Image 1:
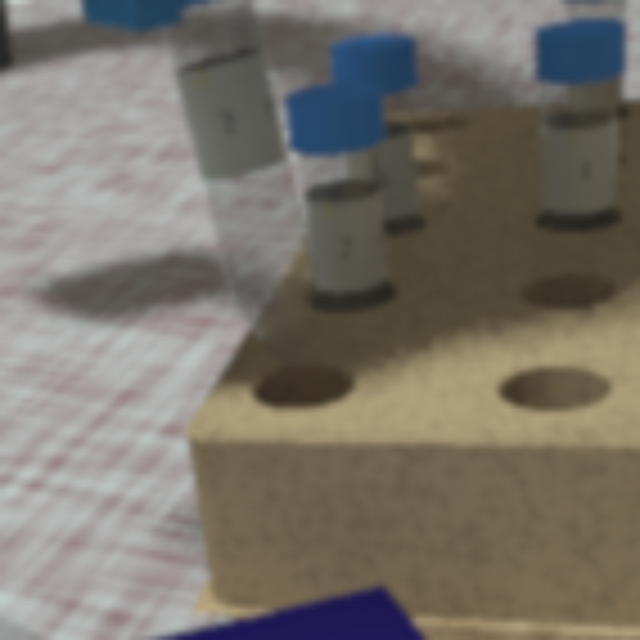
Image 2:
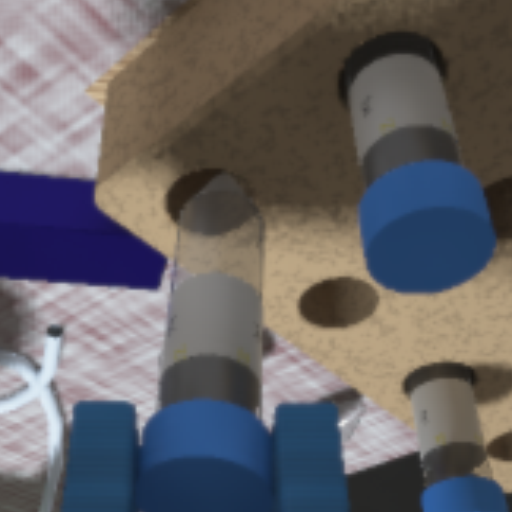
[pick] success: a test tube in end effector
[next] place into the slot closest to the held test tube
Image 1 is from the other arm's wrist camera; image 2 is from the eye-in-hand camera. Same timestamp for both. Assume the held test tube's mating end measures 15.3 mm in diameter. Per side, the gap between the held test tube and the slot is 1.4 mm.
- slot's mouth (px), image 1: (304, 385)
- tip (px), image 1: (291, 361)
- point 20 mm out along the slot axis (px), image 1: (292, 279)
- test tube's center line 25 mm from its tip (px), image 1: (259, 229)
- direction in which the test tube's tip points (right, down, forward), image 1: [0.24, 0.89, 0.39]
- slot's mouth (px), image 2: (210, 205)
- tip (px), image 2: (223, 182)
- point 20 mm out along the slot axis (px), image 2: (211, 280)
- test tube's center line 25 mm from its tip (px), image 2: (218, 265)
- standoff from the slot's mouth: 2 mm
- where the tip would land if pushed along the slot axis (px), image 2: (223, 176)
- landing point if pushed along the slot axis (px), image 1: (292, 369)
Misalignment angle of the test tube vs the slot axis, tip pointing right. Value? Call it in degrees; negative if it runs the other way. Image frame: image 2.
+3
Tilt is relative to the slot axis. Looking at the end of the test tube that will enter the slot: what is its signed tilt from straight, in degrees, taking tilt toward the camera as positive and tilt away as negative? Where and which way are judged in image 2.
-8°
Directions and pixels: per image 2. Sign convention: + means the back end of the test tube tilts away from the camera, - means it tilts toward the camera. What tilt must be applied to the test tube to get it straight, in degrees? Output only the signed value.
+8
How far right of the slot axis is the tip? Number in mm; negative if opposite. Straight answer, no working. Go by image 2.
+3
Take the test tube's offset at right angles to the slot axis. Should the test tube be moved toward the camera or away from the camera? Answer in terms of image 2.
away from the camera
